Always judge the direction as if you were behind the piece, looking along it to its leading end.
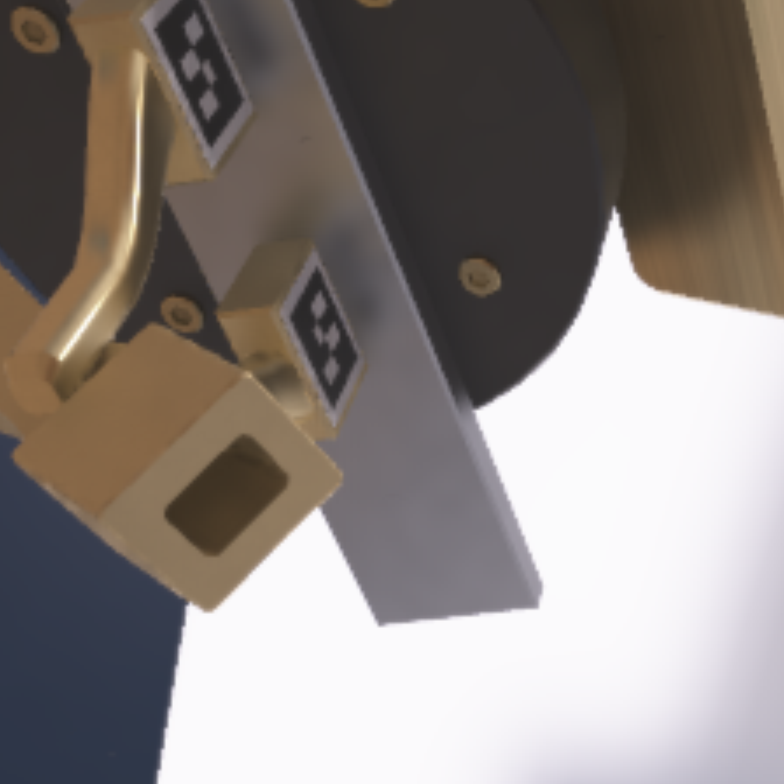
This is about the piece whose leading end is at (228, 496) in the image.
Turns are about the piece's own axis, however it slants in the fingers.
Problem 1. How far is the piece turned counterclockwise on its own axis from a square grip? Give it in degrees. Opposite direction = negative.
-16
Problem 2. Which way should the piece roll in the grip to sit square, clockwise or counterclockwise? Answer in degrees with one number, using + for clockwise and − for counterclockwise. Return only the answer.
-16
